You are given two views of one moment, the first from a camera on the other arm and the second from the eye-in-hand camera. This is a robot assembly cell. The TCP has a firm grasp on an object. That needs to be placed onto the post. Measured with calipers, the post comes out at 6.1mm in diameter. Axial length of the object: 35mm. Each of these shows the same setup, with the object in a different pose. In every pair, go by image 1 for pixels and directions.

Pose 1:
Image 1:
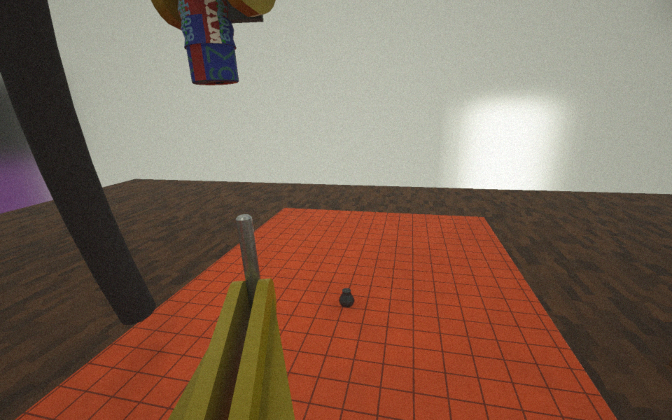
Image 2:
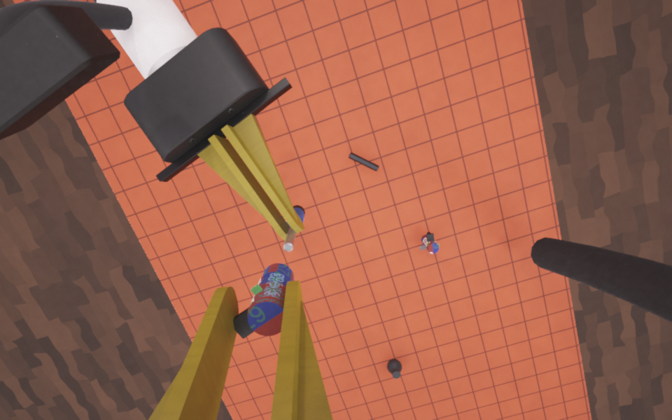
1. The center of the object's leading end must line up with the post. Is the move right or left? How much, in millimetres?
right, 2.4 mm
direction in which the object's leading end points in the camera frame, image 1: [0.06, 0.96, 0.27]
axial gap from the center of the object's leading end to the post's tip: 48.3 mm

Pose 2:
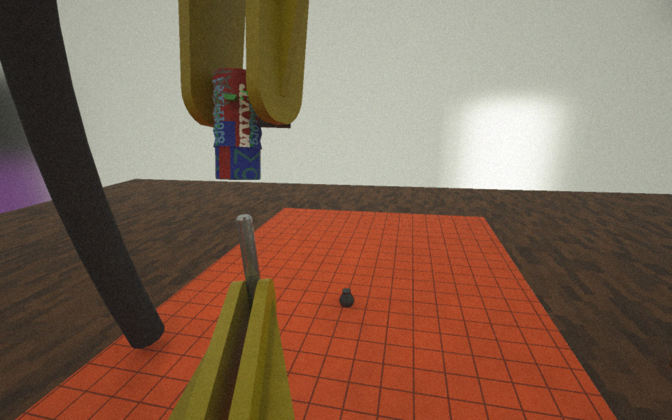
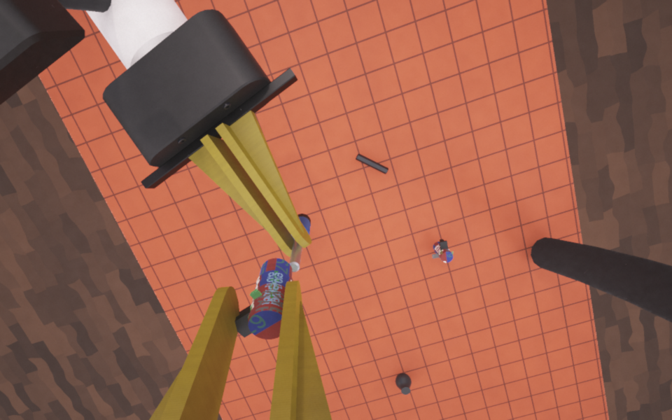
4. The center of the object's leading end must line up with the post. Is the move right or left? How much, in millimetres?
left, 0.2 mm
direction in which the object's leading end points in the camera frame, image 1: [-0.02, 0.99, 0.11]
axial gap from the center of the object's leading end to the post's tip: 16.0 mm
